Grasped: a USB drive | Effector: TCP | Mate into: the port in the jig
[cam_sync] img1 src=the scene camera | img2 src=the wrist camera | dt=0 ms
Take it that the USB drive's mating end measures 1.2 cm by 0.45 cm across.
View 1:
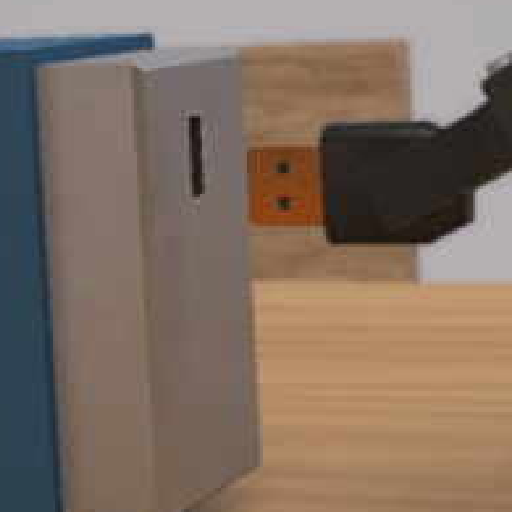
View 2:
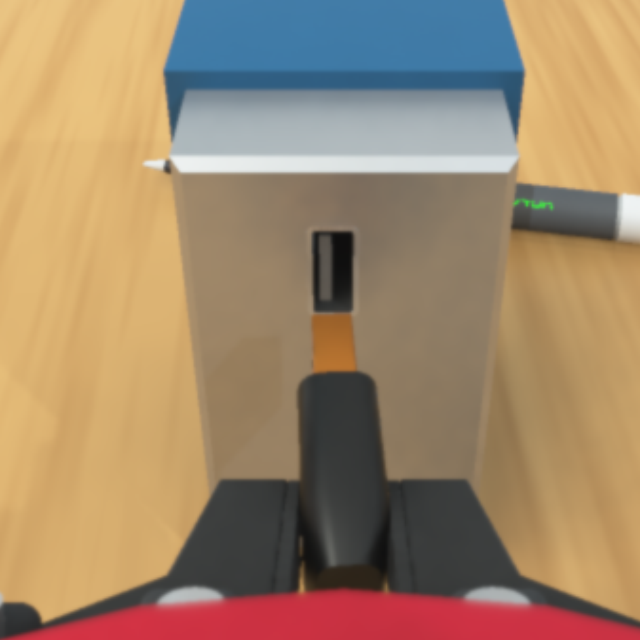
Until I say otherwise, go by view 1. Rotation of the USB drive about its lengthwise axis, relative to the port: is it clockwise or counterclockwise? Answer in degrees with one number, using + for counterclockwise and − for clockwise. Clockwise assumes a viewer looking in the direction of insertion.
0.0
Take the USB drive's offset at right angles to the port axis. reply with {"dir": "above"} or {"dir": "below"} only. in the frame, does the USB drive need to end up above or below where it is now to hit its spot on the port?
{"dir": "above"}
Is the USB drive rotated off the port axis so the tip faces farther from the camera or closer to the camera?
Closer
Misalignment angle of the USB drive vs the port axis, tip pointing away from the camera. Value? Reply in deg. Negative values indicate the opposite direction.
-3.1
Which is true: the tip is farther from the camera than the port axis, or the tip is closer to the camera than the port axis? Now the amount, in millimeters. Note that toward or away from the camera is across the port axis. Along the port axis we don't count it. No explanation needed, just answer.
0.4 mm farther
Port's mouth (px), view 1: (195, 156)
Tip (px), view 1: (252, 184)
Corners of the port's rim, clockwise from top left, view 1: (186, 116), (200, 113), (204, 194), (191, 198)
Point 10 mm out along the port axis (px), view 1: (256, 155)
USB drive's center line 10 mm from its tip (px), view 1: (316, 184)
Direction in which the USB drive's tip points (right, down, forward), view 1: [-0.94, 0.01, 0.34]
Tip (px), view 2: (331, 352)
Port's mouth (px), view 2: (332, 272)
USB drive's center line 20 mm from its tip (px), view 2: (341, 489)
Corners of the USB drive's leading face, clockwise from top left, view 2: (311, 313), (351, 311), (351, 389), (313, 391)
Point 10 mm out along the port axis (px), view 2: (332, 328)
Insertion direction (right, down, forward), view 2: [0.00, -0.60, 0.80]
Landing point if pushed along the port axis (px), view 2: (332, 301)
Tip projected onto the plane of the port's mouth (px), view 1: (197, 185)
